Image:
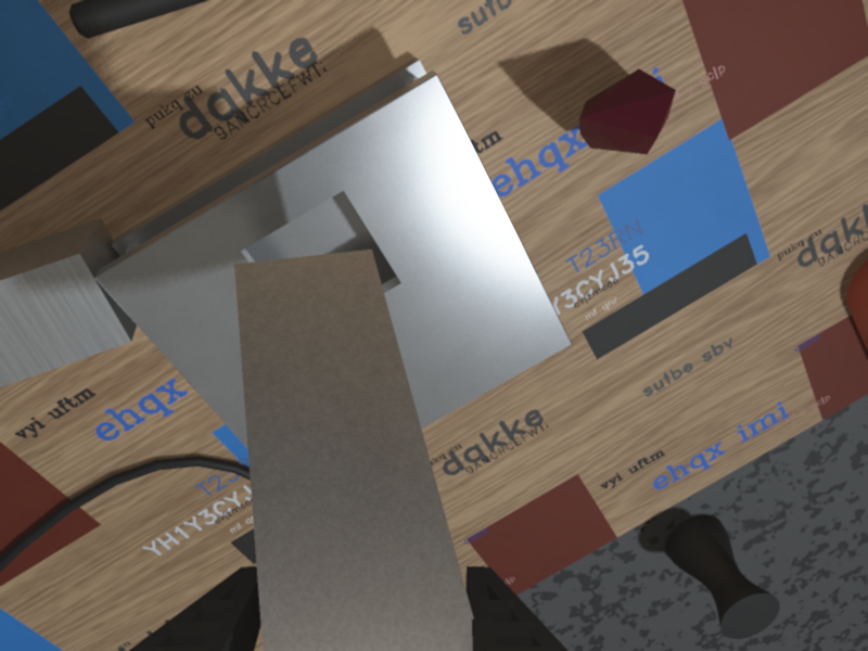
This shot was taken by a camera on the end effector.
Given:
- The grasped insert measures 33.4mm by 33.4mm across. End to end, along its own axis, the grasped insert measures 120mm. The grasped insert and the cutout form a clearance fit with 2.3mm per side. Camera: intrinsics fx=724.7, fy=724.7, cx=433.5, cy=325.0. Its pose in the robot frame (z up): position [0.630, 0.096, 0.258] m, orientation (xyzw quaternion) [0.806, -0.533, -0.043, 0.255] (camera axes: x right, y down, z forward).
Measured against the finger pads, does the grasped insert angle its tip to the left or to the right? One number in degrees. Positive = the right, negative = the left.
-13

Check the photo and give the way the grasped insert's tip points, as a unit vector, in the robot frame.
[0.26, 0.17, -0.95]

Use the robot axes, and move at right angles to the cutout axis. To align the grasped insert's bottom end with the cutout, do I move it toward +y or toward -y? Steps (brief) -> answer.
Move to the right ≈ 5.9 mm, along [0.49, -0.87, 0.00]
Move away from the viewer ≈ 11.4 mm, along [-0.87, -0.49, 0.00]
y: 5.9 × -0.87 + 11.4 × -0.49 = -10.7 mm
Answer: -y

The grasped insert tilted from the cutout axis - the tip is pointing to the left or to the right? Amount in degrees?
1 degree left

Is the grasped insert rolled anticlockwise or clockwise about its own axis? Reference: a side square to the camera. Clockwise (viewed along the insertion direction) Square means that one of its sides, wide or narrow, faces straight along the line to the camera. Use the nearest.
clockwise

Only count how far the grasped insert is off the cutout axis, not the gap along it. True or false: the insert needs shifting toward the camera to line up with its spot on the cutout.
False

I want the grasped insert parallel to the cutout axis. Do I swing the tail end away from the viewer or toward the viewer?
toward

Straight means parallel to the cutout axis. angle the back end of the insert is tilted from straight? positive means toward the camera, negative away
-18°

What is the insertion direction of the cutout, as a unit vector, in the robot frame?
[0.00, 0.00, -1.00]

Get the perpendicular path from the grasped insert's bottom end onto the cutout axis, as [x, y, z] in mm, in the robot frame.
[-6.9, -10.8, 0.0]

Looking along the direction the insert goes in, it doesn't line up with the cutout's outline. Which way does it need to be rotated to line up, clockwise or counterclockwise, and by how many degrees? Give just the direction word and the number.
counterclockwise 27

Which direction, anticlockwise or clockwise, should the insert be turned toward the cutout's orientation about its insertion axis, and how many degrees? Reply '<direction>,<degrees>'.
anticlockwise,27
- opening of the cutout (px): (323, 267)
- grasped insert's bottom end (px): (308, 305)
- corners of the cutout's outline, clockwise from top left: (240, 251), (343, 190), (401, 283), (305, 338)
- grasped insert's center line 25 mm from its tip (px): (321, 377)
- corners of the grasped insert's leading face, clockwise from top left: (234, 264), (371, 249), (372, 340), (251, 356)
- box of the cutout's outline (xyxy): [240, 190, 401, 338]
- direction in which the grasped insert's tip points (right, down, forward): [-0.23, -0.71, 0.67]
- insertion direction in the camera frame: [-0.20, -0.46, 0.87]
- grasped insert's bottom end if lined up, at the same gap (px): (337, 339)
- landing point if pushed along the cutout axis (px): (300, 238)
